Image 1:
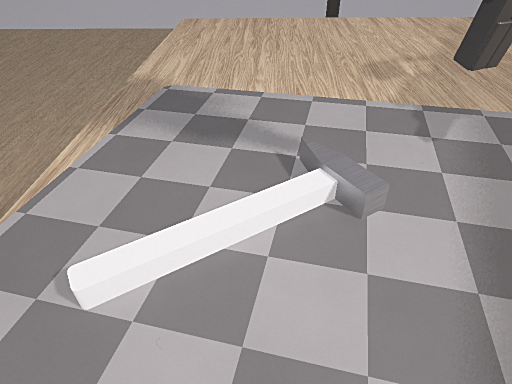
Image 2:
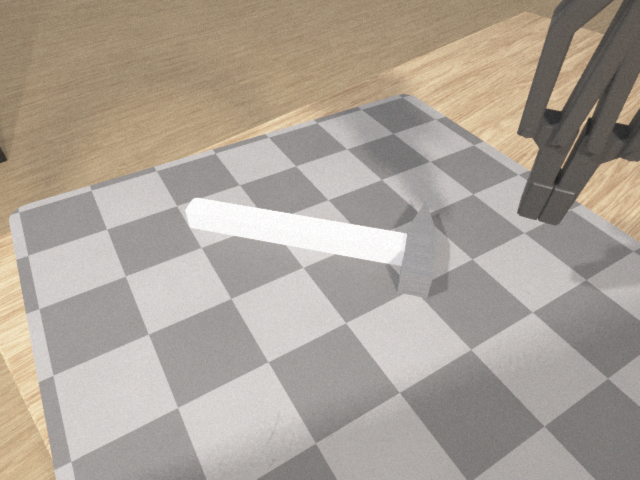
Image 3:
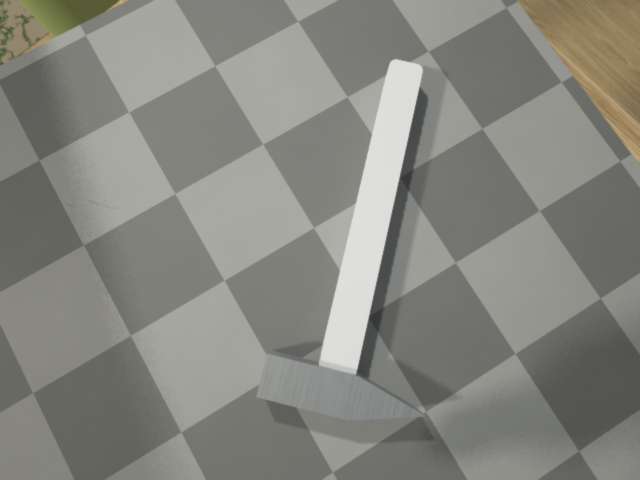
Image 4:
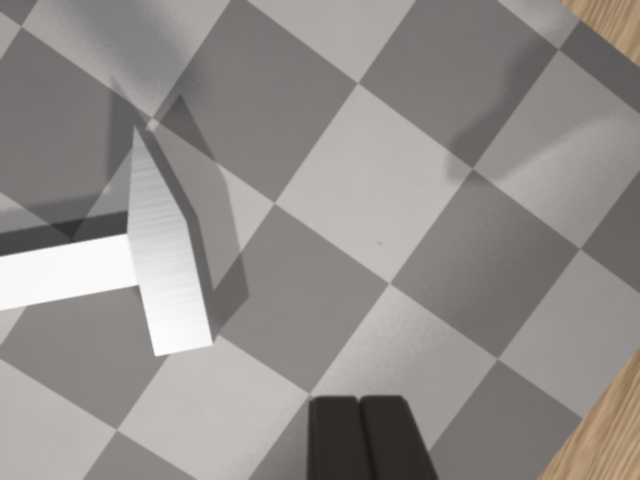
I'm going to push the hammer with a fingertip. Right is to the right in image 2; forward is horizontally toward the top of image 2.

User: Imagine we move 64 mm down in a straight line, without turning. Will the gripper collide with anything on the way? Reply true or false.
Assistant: false
